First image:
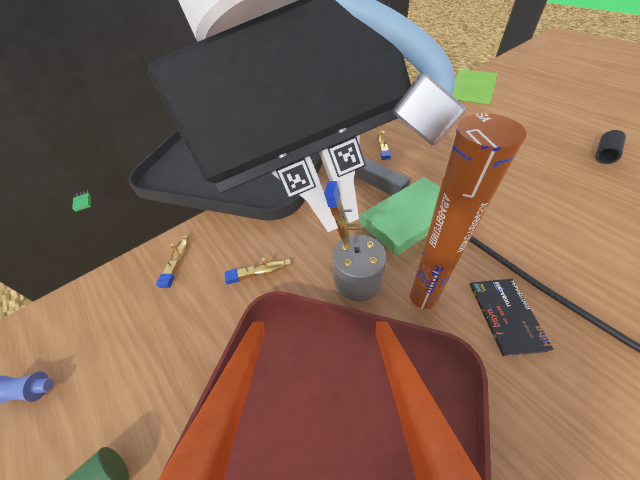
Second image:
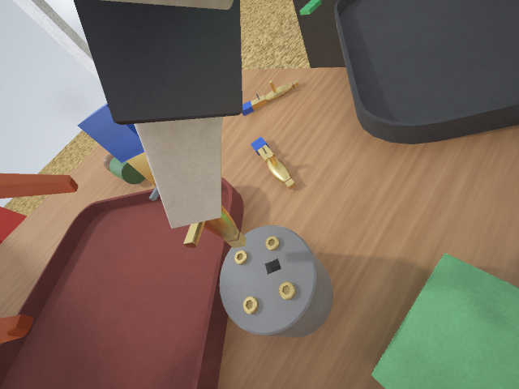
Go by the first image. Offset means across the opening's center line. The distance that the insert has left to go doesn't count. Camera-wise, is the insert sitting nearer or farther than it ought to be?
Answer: nearer

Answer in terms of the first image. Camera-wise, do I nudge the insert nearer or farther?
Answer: farther

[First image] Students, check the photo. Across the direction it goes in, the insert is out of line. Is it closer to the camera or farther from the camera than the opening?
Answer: Closer

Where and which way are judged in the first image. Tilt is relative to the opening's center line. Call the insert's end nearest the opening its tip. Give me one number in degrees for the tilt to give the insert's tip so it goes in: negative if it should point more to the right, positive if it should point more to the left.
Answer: +10°

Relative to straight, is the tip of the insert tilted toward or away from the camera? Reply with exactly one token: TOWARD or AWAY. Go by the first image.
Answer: AWAY

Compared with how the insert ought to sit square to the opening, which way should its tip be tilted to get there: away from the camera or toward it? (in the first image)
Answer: Toward it

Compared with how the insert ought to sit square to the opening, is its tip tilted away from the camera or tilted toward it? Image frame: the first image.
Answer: Away from the camera

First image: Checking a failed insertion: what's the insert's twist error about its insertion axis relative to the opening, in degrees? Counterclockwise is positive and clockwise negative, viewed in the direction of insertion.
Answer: -17°

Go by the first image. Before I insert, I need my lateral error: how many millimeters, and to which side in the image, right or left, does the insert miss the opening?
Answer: 6.5 mm, left

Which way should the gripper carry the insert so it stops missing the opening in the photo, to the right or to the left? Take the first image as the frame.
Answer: It should carry it to the right.

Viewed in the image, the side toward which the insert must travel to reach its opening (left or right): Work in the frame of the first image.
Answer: Right

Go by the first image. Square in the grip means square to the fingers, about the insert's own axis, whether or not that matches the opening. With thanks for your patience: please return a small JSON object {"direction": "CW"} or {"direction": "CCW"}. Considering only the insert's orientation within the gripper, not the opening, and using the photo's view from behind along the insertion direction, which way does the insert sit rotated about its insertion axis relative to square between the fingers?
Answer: {"direction": "CW"}
